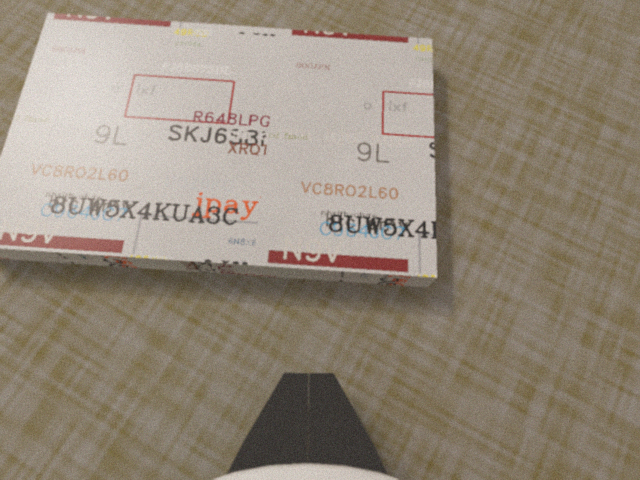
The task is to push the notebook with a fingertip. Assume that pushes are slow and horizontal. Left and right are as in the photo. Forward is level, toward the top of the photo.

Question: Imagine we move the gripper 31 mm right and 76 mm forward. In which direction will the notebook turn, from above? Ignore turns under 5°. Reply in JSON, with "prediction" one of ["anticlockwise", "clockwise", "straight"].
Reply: {"prediction": "anticlockwise"}
